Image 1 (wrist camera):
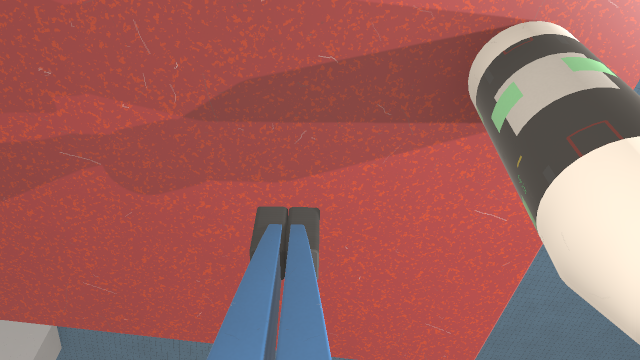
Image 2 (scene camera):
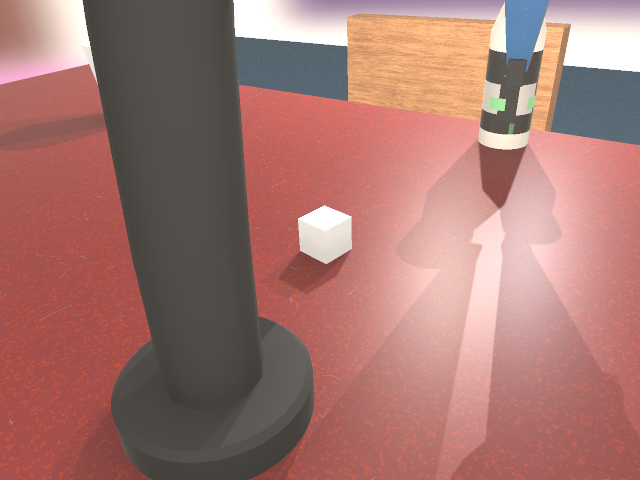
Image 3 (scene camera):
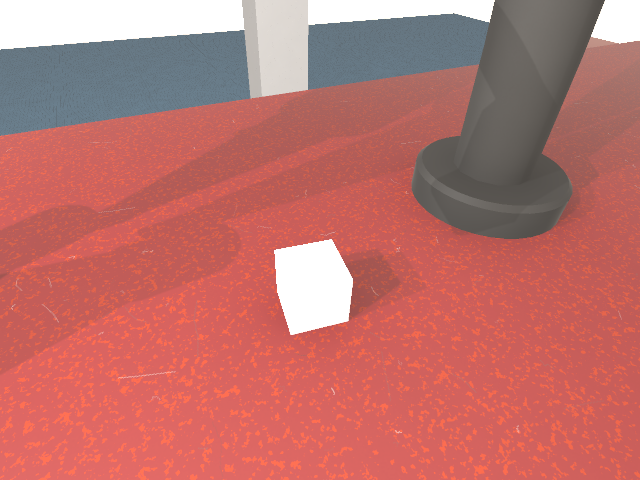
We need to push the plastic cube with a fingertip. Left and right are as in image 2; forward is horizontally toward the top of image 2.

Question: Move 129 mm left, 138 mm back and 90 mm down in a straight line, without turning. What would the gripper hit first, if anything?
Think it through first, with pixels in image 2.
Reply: Path of the gripper's tip: [515, 83] to [362, 287]
Height above the table: 82 mm to -8 mm
After 191 mm, a finger hits the table at [387, 267].
Answer: The table
